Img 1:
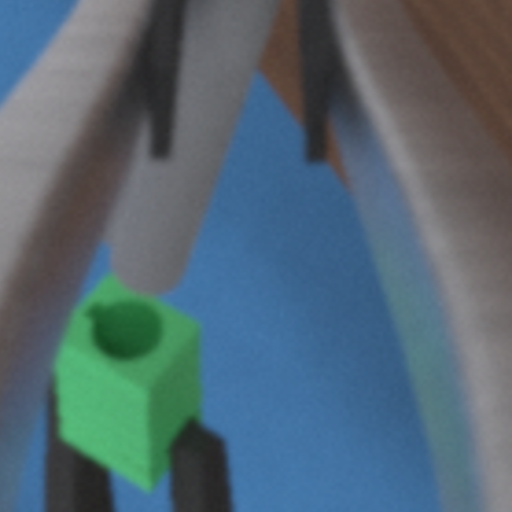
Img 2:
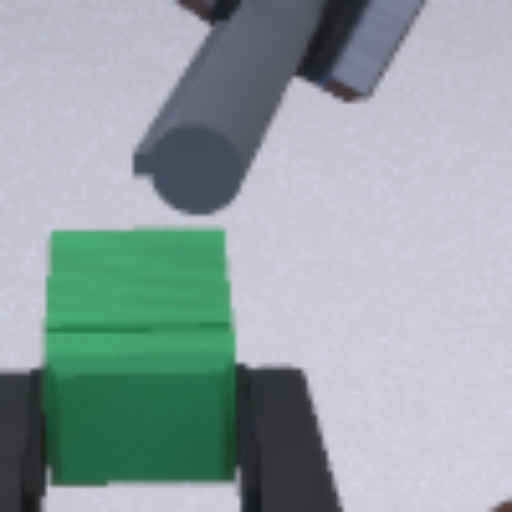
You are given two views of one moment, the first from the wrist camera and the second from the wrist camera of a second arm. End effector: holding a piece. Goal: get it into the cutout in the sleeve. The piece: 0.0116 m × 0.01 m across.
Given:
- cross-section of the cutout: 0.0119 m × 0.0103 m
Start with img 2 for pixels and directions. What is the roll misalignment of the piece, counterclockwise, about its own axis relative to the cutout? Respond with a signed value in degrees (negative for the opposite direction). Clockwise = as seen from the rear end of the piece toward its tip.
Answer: 2.0

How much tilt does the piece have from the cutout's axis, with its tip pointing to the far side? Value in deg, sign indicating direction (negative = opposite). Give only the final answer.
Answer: -4.3

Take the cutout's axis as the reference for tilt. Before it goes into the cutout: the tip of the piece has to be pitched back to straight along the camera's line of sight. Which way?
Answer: Away from the lens

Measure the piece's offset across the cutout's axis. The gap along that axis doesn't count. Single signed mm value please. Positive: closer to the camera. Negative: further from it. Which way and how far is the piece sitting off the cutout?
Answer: 3

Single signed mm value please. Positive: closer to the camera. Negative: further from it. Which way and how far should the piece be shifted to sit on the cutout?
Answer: -3

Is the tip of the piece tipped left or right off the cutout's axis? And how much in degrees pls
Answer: left, 12.6 degrees

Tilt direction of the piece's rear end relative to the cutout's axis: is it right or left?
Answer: right

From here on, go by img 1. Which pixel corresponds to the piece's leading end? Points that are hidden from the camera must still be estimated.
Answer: (147, 262)

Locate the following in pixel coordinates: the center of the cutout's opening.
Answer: (127, 329)

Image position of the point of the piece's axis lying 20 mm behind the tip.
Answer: (179, 166)

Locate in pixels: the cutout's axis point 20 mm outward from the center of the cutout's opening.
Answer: (122, 233)

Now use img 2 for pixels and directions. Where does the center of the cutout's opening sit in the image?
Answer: (138, 290)

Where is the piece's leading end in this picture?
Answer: (195, 170)

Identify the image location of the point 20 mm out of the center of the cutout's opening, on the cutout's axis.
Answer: (136, 200)

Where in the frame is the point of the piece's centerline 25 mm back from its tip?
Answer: (236, 93)

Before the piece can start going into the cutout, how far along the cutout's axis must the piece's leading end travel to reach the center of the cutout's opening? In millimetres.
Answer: 21 mm

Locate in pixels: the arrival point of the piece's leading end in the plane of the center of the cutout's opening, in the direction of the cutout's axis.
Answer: (202, 263)

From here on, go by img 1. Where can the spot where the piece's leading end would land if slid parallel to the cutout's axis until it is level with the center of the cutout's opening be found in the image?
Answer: (151, 364)

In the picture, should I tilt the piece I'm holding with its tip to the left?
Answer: No
